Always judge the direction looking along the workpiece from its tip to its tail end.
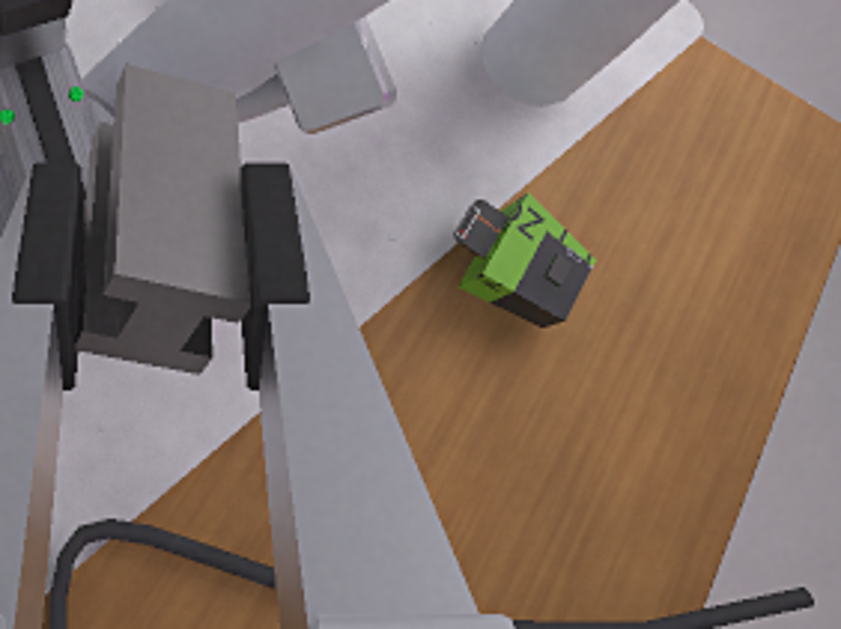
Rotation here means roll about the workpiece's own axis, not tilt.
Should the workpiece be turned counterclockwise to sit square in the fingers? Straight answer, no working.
No

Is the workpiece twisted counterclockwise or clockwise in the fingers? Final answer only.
Counterclockwise
